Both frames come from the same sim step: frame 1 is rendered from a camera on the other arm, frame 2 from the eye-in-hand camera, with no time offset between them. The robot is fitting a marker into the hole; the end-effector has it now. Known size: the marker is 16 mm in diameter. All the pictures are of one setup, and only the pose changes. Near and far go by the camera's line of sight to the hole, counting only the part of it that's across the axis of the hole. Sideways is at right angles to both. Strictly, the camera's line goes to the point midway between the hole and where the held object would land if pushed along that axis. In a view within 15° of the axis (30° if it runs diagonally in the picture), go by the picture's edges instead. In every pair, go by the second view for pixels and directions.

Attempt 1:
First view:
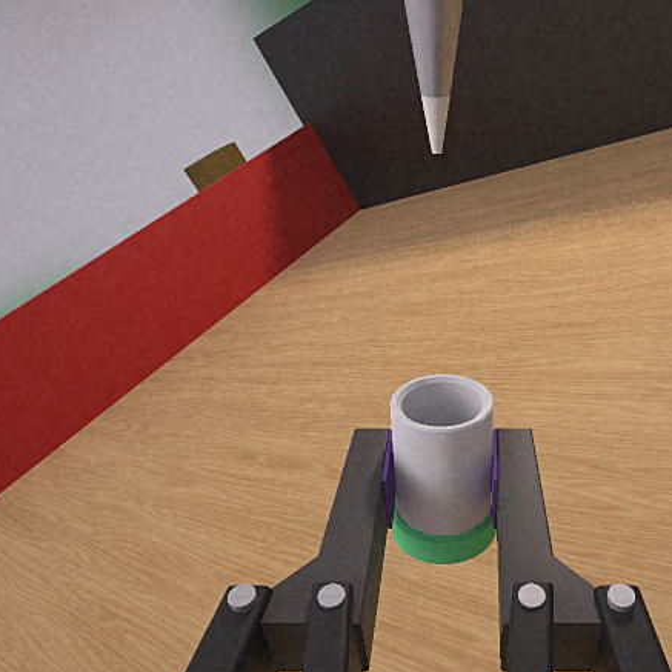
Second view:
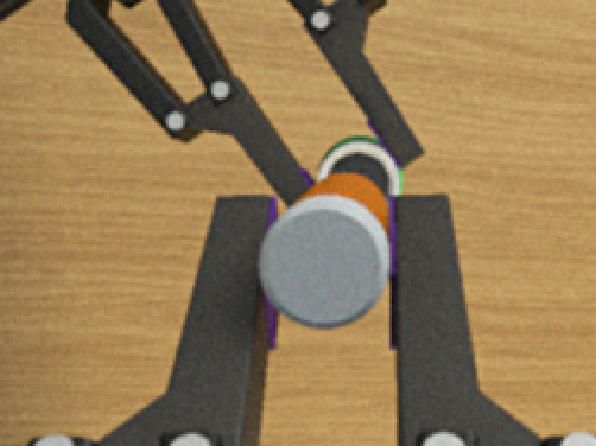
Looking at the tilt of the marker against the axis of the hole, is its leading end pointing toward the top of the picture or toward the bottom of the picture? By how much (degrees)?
0°

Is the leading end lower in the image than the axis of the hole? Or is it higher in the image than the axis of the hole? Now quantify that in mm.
0.0 mm
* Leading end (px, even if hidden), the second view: (351, 200)
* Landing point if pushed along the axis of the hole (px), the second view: (357, 184)

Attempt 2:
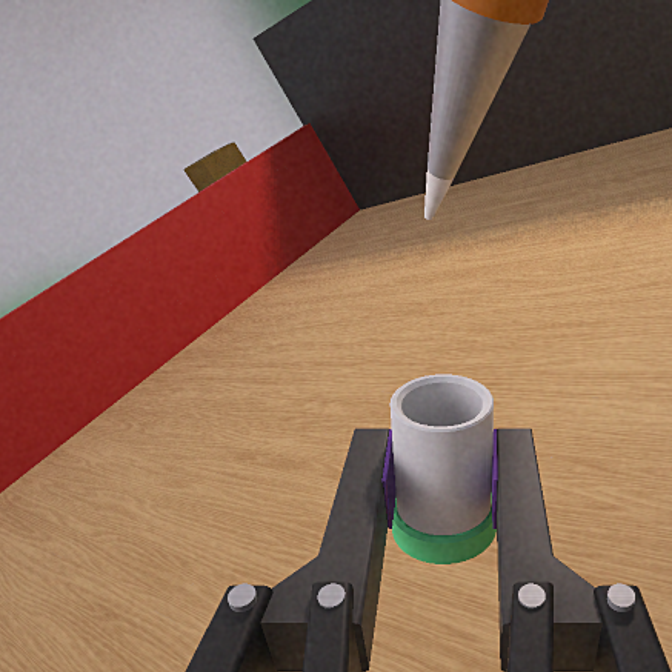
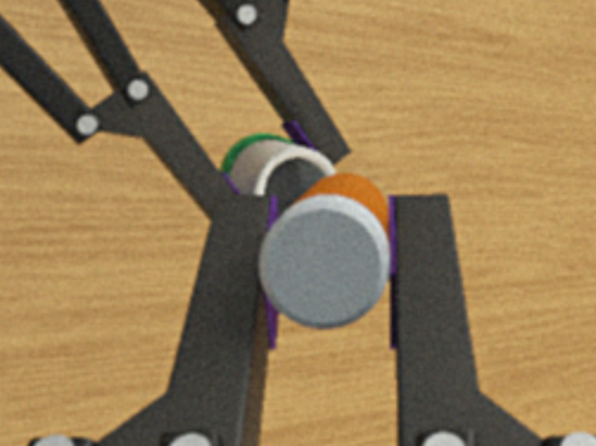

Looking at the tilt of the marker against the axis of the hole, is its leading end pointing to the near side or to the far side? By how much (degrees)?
21° to the far side

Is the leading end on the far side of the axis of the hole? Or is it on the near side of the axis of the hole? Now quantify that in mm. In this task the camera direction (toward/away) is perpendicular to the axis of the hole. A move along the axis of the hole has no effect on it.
1.2 mm to the near side
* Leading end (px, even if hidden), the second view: (351, 200)
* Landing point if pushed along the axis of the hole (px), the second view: (297, 180)

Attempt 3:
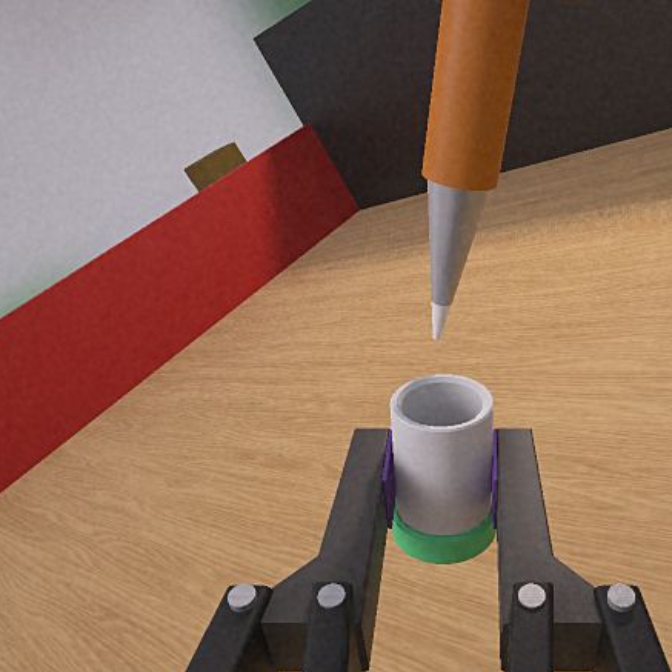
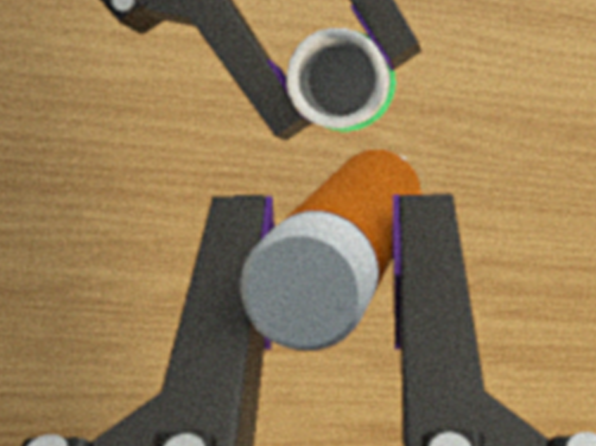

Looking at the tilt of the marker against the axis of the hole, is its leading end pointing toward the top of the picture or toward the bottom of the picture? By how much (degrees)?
6° up

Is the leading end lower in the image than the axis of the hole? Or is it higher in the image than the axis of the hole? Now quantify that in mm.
17.7 mm lower
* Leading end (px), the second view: (402, 159)
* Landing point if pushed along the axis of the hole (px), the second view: (402, 159)

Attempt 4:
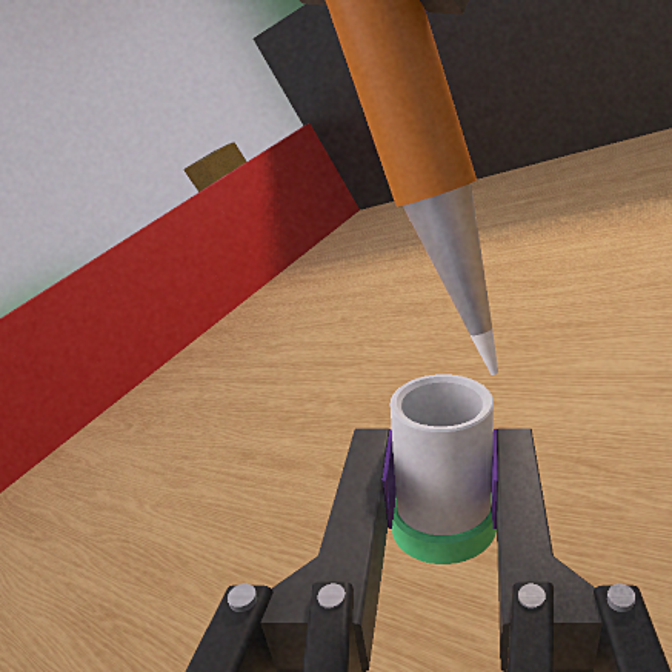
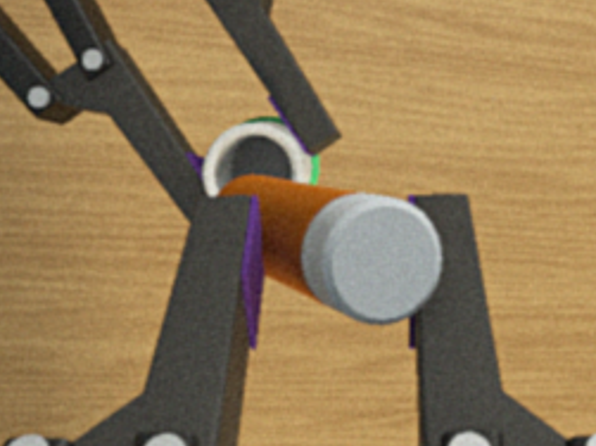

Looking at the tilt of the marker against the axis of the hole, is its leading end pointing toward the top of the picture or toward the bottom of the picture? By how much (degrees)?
0°

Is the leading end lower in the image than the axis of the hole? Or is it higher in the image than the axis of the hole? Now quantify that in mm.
6.3 mm lower
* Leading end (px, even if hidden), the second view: (206, 204)
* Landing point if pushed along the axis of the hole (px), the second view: (211, 202)

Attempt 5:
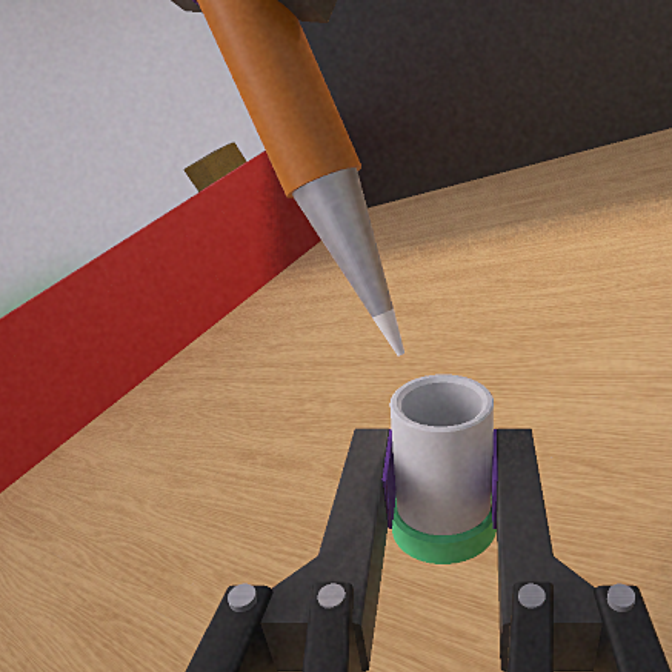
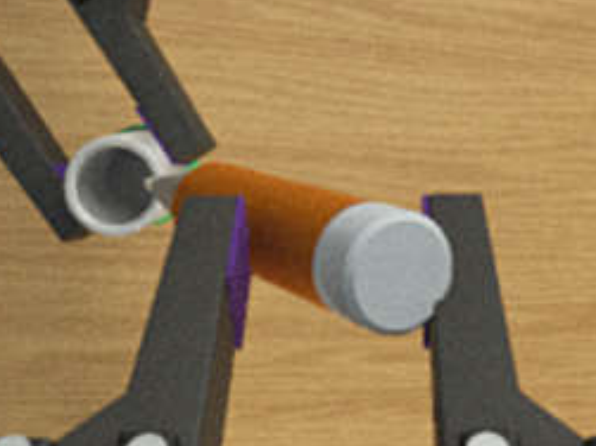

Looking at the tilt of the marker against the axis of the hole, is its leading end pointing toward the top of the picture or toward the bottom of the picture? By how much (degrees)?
2° up

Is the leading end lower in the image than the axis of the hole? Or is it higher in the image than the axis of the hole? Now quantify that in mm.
1.7 mm higher
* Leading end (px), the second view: (147, 182)
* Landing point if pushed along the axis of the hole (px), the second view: (156, 178)
